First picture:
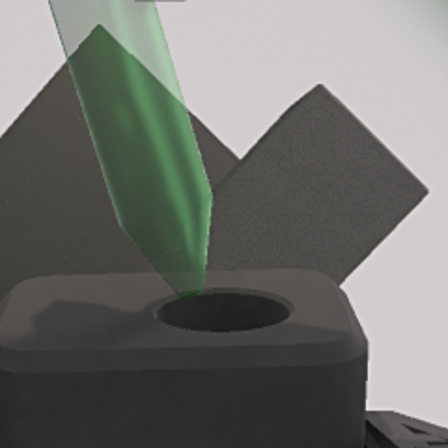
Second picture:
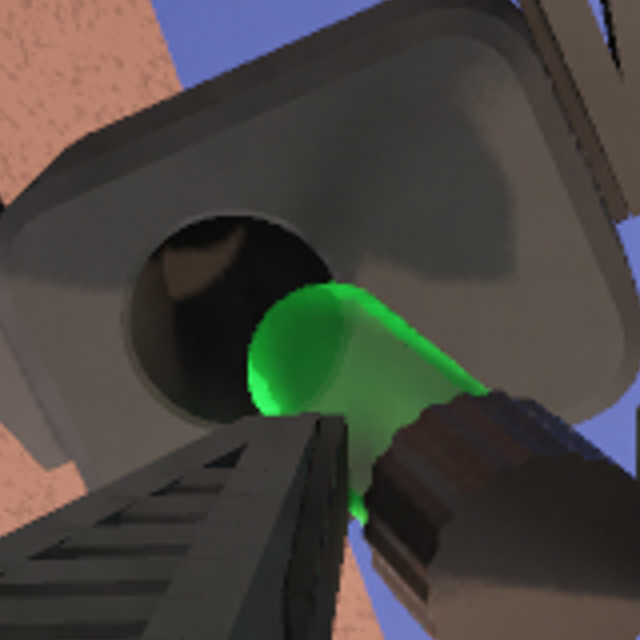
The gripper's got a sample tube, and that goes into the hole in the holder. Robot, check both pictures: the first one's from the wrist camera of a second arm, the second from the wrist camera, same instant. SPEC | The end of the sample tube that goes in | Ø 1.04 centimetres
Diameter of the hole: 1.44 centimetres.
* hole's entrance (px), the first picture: [222, 308]
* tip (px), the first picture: [191, 294]
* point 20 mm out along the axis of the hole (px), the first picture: [221, 118]
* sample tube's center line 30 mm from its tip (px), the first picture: [105, 15]
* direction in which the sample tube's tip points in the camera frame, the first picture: [0.30, 0.92, 0.23]
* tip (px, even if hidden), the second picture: [287, 325]
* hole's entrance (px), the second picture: [235, 323]
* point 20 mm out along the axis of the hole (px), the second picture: [207, 393]
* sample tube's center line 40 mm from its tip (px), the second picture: [489, 518]
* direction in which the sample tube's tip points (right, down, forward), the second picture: [-0.33, -0.34, 0.88]
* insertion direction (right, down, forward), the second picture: [-0.01, -0.30, 0.96]
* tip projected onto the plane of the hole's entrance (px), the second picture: [288, 321]
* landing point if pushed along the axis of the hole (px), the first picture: [191, 305]

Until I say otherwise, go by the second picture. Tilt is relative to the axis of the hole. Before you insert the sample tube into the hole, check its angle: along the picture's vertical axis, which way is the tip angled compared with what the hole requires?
Up

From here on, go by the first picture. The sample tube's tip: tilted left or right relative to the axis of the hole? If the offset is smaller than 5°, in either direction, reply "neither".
right

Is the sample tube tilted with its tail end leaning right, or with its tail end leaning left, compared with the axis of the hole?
left

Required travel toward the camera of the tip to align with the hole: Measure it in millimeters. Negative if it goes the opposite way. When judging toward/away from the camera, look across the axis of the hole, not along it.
1.2
